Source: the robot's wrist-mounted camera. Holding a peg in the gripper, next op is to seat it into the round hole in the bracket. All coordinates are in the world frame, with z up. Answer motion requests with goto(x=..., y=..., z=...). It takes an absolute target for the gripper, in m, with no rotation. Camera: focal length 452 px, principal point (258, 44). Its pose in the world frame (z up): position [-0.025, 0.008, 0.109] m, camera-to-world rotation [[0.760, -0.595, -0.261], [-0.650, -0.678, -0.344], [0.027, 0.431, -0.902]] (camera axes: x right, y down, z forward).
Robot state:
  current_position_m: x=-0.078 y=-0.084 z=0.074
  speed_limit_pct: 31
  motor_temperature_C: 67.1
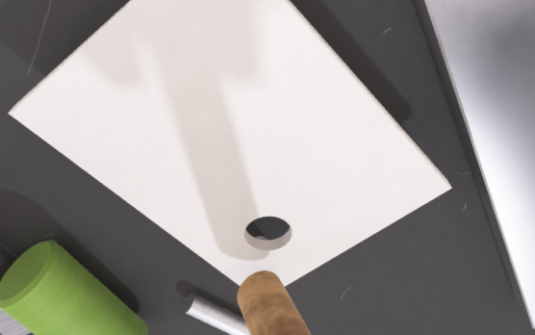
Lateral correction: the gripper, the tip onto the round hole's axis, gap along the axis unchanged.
goto(x=-0.067, y=-0.075, z=0.074)
